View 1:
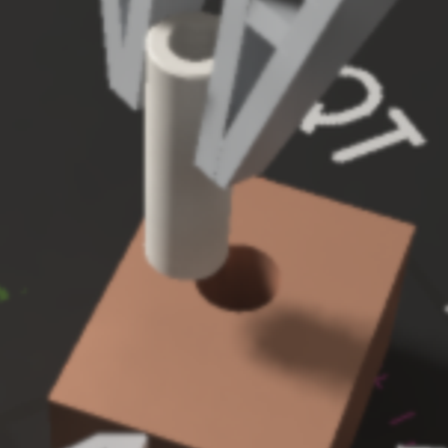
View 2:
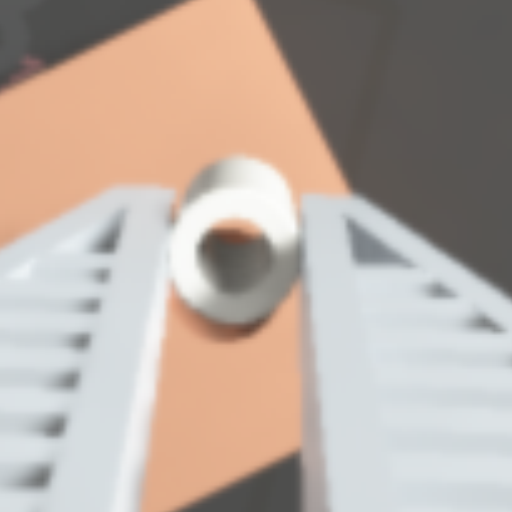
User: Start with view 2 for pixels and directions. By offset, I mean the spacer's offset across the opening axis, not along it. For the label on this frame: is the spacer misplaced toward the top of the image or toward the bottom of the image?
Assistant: Top

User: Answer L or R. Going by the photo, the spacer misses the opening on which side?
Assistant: R

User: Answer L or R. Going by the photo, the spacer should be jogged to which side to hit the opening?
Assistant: L
